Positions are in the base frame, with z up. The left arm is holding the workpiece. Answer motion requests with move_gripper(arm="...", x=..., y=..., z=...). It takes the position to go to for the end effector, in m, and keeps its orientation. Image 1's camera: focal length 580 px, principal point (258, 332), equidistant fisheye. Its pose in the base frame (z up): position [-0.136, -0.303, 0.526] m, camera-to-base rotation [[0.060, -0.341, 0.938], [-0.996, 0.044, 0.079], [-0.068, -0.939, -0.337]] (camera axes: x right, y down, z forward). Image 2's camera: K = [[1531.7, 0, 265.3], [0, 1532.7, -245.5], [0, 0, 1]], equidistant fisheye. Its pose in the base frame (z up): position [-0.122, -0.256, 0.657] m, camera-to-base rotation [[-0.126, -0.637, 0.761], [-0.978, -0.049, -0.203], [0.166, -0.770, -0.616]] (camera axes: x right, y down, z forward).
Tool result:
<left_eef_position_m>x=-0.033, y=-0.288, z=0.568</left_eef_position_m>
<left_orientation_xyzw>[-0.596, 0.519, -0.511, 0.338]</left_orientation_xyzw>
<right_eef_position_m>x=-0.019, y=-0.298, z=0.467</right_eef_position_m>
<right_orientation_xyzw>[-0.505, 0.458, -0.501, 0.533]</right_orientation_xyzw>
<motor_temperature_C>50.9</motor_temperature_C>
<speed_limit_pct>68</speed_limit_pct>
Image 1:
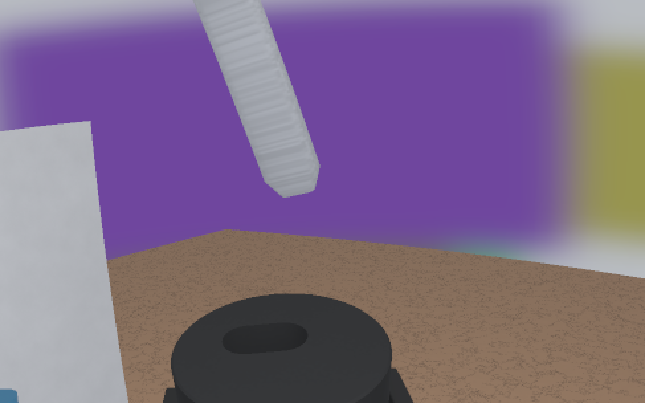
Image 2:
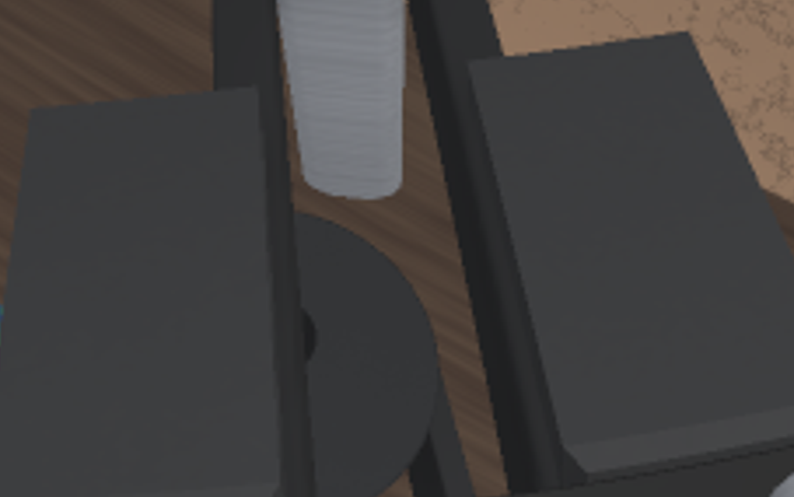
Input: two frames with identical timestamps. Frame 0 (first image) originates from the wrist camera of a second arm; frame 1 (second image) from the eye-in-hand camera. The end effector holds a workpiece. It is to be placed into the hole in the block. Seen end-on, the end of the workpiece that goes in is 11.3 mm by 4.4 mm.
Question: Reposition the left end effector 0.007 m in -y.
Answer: move_gripper(arm="left", x=-0.033, y=-0.295, z=0.568)
